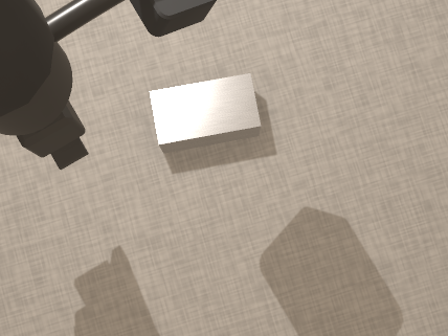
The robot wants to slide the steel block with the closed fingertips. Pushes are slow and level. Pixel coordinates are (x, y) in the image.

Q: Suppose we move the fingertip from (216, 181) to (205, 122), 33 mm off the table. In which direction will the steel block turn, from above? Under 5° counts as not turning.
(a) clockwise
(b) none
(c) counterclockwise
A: b
